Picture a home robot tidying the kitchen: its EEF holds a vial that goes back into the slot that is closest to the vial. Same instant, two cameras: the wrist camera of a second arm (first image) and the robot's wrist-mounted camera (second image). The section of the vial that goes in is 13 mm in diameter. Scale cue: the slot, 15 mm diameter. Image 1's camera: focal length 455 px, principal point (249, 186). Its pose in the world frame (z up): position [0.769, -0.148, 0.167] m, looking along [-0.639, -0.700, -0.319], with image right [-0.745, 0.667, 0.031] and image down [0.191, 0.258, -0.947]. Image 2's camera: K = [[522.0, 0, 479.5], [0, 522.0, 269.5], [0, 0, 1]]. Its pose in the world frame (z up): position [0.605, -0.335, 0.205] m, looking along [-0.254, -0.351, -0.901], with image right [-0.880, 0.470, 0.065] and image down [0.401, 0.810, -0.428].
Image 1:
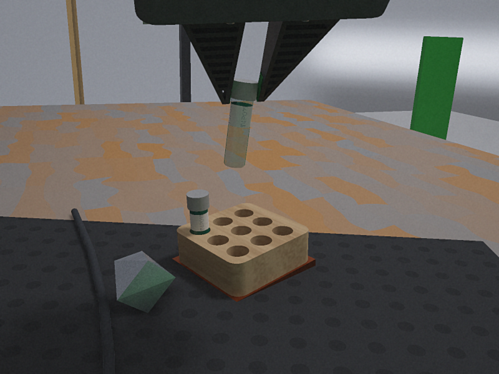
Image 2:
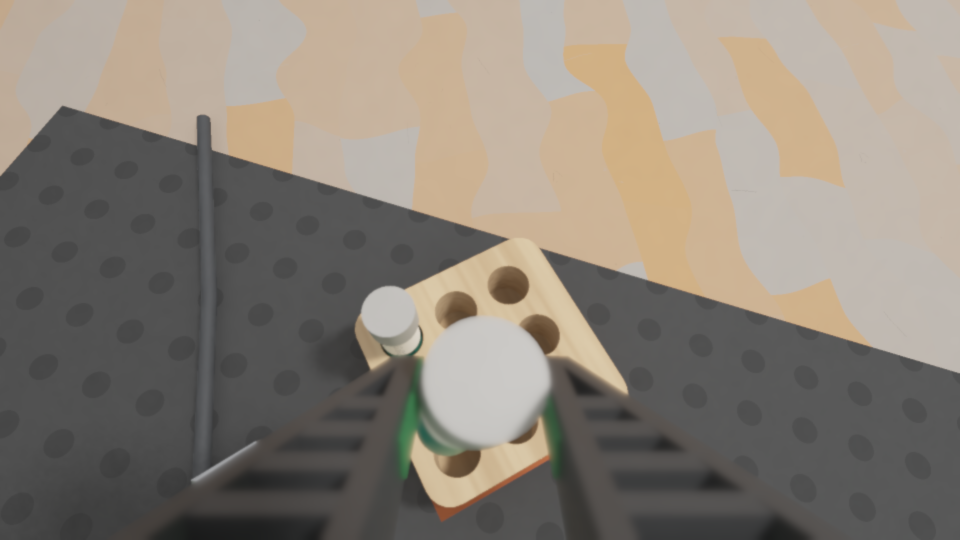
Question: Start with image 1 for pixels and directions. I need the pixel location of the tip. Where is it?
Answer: (234, 164)
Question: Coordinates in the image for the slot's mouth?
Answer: (237, 250)
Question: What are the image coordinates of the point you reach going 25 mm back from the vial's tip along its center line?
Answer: (239, 124)
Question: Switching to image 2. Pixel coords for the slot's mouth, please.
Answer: (457, 452)
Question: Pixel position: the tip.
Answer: (446, 423)
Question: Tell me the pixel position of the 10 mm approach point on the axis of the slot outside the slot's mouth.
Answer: (456, 449)
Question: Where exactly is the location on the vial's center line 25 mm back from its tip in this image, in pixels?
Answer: (461, 407)
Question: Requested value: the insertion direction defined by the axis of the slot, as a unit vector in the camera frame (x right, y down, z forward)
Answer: [0.00, 0.40, 0.92]
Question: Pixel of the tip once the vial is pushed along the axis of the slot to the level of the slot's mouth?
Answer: (457, 447)
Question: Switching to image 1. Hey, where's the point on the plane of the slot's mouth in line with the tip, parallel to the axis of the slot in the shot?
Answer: (237, 249)
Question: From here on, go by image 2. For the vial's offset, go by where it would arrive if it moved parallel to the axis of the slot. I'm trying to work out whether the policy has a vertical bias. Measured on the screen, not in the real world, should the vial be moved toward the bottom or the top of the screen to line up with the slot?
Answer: Bottom
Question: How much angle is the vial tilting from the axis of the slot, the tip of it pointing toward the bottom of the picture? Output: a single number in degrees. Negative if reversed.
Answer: -1
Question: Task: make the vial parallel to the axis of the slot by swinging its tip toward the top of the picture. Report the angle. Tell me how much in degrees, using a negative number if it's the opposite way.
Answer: -1
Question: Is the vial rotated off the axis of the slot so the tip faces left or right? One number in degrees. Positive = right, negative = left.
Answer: -9
